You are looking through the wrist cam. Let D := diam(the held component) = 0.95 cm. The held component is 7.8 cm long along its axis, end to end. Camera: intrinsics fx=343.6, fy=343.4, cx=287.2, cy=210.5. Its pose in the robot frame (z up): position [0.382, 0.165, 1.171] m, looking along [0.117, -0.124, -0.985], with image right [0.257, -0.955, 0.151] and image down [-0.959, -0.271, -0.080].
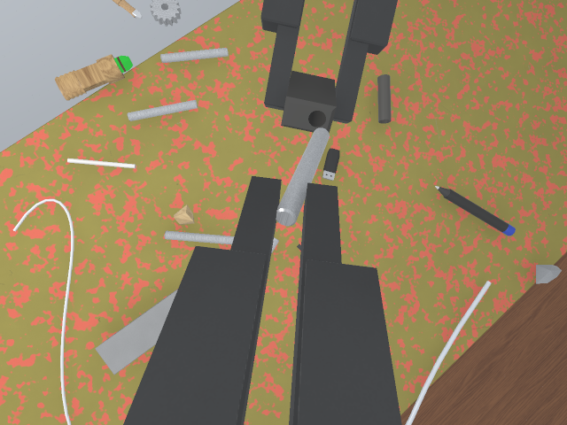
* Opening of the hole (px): (317, 119)
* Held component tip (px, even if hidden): (321, 134)
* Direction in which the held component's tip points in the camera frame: [0.27, -0.62, 0.74]
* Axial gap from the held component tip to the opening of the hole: 19 mm
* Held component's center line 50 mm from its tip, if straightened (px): (321, 183)
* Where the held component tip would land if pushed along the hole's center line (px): (321, 120)
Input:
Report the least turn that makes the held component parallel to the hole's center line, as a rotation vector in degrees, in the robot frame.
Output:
[7, 3, 8]
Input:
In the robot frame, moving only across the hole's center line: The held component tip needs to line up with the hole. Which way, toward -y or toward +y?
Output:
+y
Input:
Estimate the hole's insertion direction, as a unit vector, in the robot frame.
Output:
[0.72, 0.00, -0.70]
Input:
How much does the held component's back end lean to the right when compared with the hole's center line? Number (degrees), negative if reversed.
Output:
-11
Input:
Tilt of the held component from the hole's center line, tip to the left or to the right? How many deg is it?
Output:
Right, 11°
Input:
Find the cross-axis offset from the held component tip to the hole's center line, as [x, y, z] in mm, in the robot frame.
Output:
[-0.1, 3.0, -0.1]
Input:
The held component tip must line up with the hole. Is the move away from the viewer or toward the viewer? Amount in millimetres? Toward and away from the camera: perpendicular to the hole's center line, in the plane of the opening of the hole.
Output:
Toward, 1 mm
